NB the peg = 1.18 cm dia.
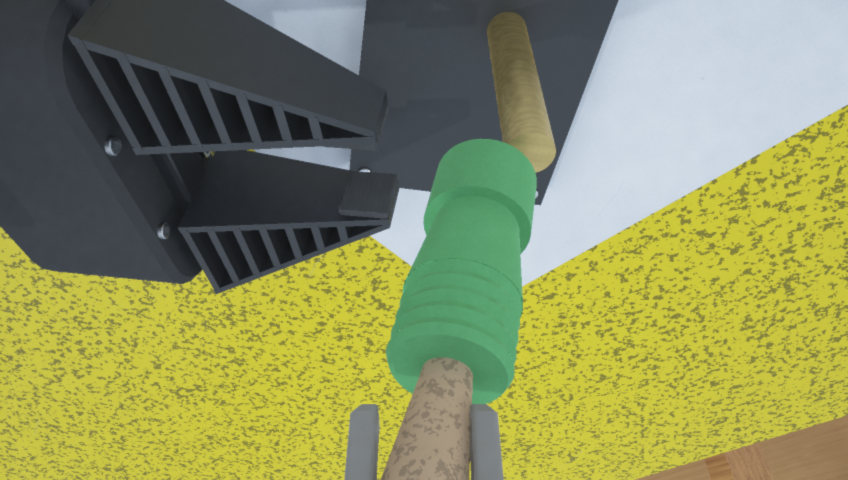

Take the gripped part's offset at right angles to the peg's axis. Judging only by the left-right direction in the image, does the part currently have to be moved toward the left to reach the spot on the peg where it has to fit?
No

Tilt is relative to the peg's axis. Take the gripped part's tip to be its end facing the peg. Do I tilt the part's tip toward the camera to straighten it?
Yes.

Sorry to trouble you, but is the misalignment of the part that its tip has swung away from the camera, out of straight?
Yes

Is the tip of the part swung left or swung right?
It's swung right.

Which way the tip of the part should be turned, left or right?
It should be turned to the left.

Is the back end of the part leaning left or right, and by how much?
Left, 11°
